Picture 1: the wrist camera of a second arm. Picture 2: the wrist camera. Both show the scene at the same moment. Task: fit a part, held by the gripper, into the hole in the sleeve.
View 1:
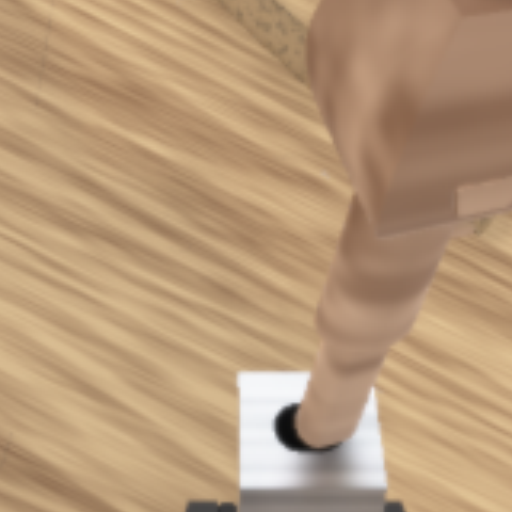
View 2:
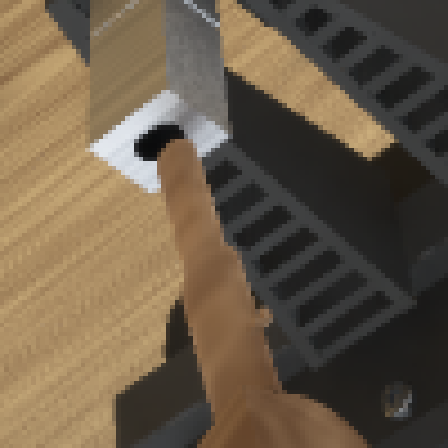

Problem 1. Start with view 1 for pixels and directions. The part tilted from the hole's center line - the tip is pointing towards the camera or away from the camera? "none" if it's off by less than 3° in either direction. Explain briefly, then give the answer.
Tip at (326, 423)
30 mm back along its center line: (407, 201)
If it were straight, that would be at (346, 157)
The difference has a component of 31.9 px towards the camera
At about 11.47 px/mm, that's 31.9 / 11.47 = 2.8 mm
Its back end leans asin(2.8 / 30) = 5° that way, so its tip points away from the camera
Answer: away

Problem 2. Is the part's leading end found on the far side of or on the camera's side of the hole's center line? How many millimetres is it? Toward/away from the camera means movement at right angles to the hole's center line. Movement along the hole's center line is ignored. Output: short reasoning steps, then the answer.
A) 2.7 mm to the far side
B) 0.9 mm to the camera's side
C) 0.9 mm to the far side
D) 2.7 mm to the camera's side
View 1: tip at (326, 423), hole at (309, 427)
View 2: tip at (175, 155), hole at (159, 142)
Let g be the gap along the axis, d the offset away from view 1's camera, and s the offset to the right in view 1
s ≈ 1.4 mm
In view 1 it looks 0.4 mm out along the axis: 0.53 g + 0.85 d - 0.01 s = 0.4
In view 2 it looks 1.5 mm out along the axis: 0.71 g - 0.59 d - 0.39 s = 1.5
Solving: g = 2.2 mm, d = -0.9 mm
Answer: B

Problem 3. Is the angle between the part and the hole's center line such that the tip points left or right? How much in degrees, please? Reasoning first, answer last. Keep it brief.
Tip at (326, 423)
30 mm back along its center line: (407, 201)
If it were straight, that would be at (346, 157)
The difference has a component of 63.2 px right
At about 15.06 px/mm, that's 63.2 / 15.06 = 4.2 mm
Its back end leans asin(4.2 / 30) = 8° that way, so its tip points left
Answer: left, 8°

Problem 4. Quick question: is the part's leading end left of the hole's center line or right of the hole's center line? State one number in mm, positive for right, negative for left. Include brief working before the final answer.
Tip at (326, 423), hole at (309, 427)
Gap along the axis ≈ 2.1 mm
Pushed straight in, it lands at (325, 439)
Its miss has a component of 16.6 px right
Scale that way ≈ 12.11 px/mm
Offset = 16.6 / 12.11 = 1.4 mm
Answer: 1.4

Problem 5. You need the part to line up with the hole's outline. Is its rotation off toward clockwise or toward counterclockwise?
It's off toward counterclockwise.
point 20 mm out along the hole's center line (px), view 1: (319, 265)
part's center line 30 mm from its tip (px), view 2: (246, 401)
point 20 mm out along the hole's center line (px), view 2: (166, 297)
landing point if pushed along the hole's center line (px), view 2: (174, 140)
